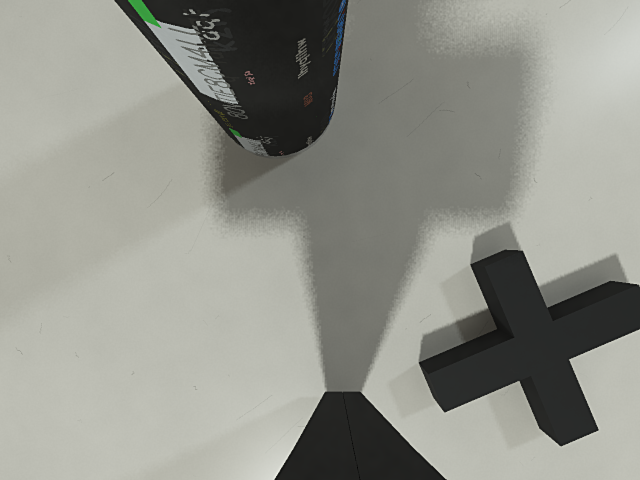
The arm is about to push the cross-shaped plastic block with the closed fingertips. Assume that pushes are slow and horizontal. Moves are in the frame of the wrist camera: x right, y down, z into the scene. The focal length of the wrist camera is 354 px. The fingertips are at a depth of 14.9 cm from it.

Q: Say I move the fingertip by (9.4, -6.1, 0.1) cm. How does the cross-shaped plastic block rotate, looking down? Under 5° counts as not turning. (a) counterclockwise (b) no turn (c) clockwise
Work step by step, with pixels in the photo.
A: The push goes from (342, 408) to (564, 262).
In the photo, it goes mostly right.
The center of mass is at (531, 343).
The push's line passes above the center of mass.
Pushing right, above the center of mass, turns it clockwise.
Answer: c

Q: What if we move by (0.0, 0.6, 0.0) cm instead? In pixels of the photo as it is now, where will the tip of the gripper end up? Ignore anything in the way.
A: (342, 421)

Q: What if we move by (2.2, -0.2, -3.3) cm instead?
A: (414, 450)

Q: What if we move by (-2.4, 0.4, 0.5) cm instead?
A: (287, 411)

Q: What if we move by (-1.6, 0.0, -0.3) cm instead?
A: (304, 411)
